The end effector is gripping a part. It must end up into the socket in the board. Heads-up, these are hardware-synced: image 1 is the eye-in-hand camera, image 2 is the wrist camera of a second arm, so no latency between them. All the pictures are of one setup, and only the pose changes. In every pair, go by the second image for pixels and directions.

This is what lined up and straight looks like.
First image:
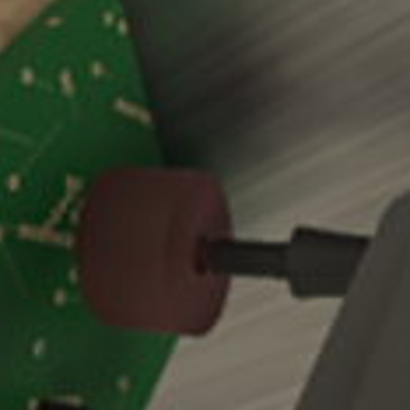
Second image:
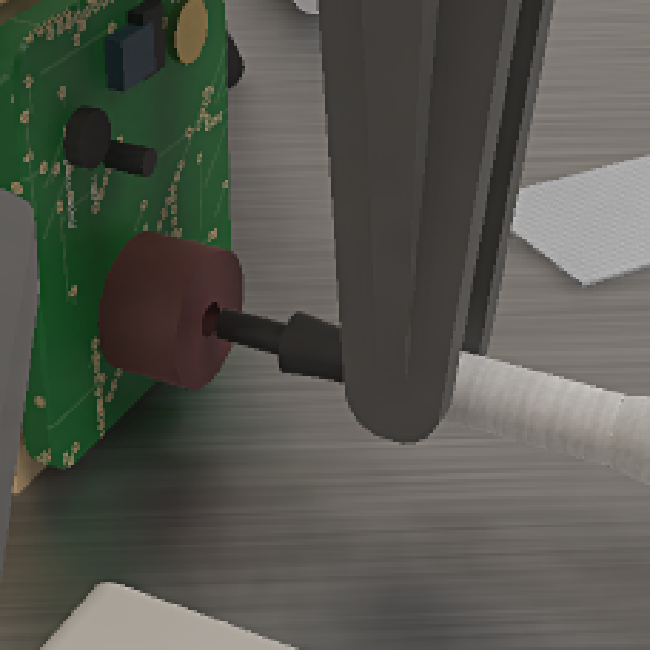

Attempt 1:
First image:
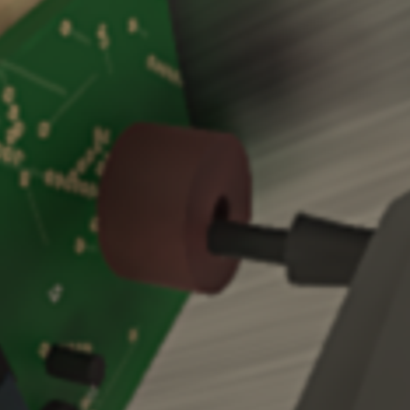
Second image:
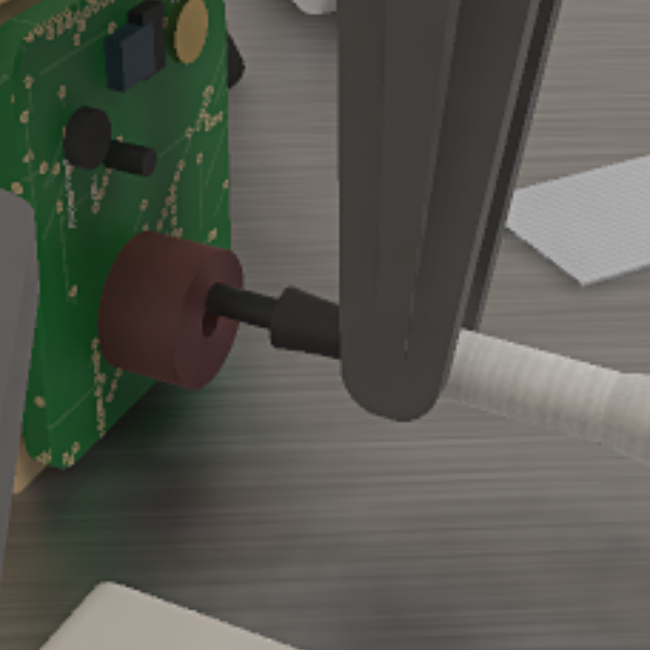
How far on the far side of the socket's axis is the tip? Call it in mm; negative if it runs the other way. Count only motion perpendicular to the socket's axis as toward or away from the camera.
-2.0

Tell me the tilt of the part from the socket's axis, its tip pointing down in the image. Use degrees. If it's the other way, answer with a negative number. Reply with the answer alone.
-1

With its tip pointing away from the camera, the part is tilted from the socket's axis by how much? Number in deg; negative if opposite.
0

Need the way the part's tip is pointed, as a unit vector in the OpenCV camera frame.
[-0.89, -0.25, 0.37]

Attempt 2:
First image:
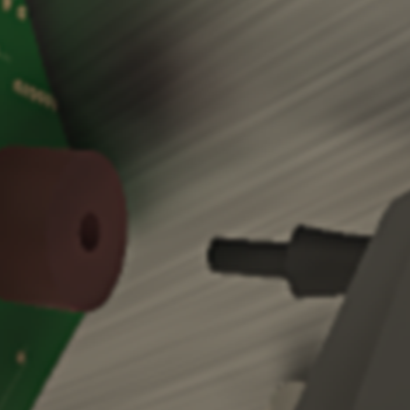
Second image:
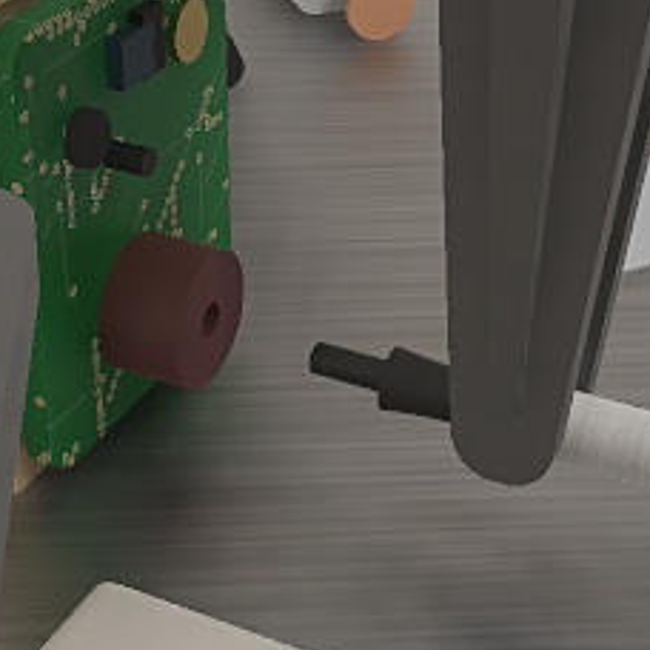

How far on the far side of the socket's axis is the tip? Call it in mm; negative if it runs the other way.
-1.2

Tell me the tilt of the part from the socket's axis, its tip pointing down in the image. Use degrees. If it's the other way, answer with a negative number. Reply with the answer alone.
0

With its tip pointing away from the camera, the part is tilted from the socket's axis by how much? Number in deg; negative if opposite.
0

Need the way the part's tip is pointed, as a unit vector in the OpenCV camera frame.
[-0.89, -0.24, 0.38]

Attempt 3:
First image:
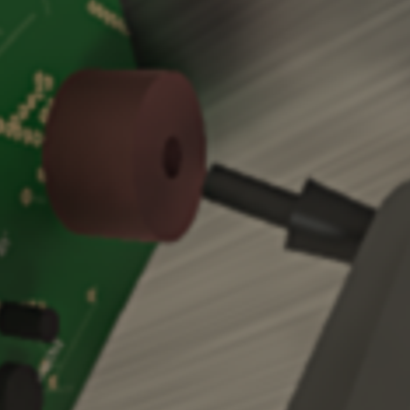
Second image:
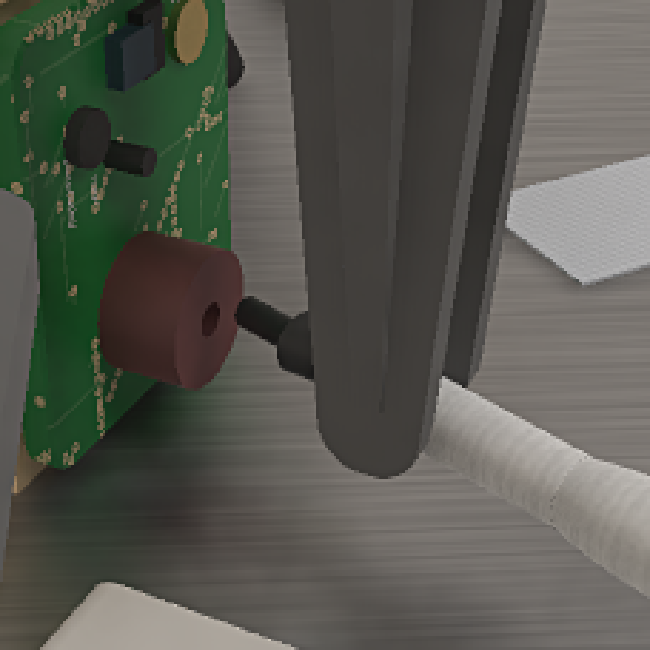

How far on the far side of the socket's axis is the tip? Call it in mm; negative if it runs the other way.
-1.9

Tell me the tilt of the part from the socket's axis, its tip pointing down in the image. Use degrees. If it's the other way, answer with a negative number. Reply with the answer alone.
-11

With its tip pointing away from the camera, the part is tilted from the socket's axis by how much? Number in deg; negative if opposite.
+18

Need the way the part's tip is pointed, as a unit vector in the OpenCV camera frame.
[-0.67, -0.38, 0.64]

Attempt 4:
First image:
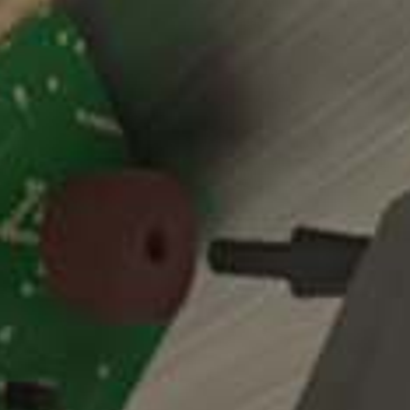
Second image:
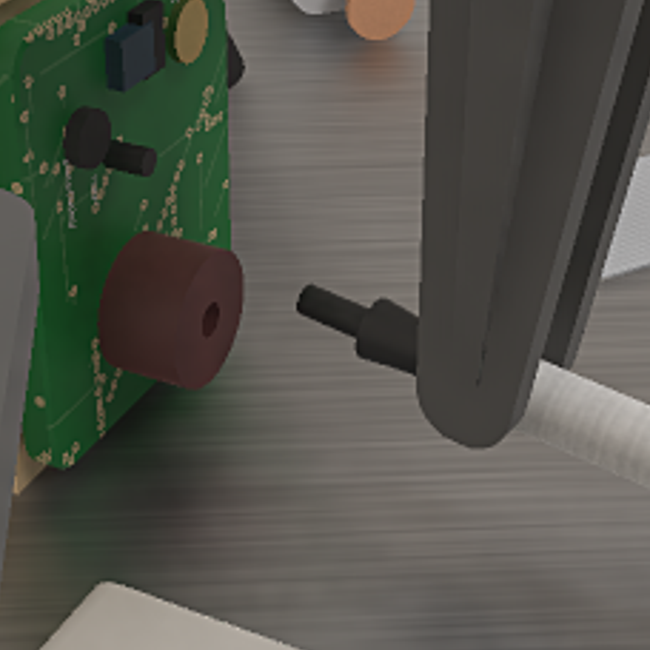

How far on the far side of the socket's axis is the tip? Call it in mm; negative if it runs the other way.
-0.6

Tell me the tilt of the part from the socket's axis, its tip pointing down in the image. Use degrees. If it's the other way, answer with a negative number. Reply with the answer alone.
-8

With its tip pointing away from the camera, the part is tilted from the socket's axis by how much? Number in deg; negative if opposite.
+5

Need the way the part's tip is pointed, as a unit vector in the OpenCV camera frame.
[-0.81, -0.36, 0.45]
